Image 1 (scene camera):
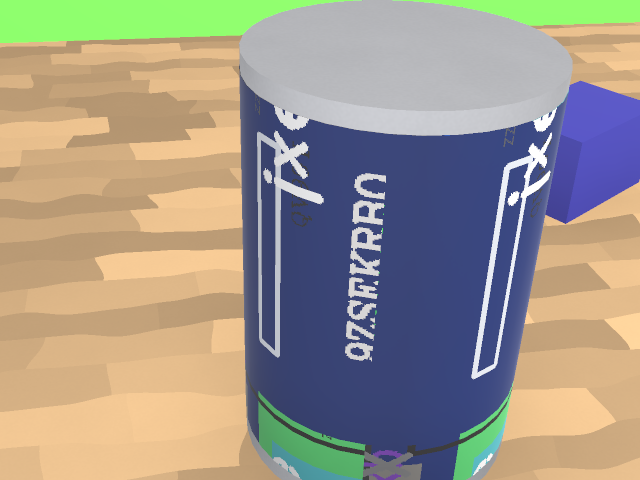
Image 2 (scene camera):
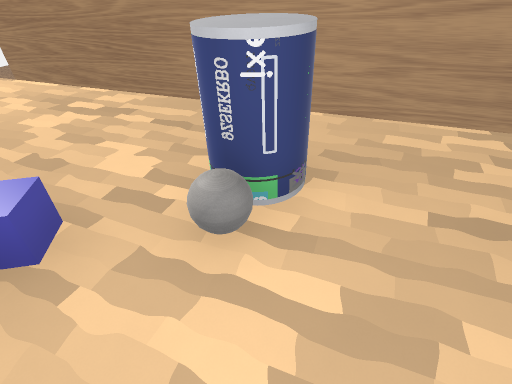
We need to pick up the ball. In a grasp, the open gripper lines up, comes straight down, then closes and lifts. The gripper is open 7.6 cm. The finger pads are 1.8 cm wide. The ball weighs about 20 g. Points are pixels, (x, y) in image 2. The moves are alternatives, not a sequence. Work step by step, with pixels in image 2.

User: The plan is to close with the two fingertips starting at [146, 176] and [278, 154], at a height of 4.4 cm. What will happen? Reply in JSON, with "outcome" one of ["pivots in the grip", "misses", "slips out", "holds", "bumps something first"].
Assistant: Way in: a finger hits the can at [281, 25].
Answer: {"outcome": "bumps something first"}

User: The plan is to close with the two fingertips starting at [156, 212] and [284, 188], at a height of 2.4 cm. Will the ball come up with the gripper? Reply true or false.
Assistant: Way in: clear.
The fingers overlap it by 1.6 cm from their tips.
Width at the pads: 3.8 cm
Once gripped, the pads press on it about 10° from head-on.
Weight: about 20 g
Center of mass: [220, 201], 0.5 cm horizontally from the middle of where it's gripped
The pads can hold that.
Answer: true
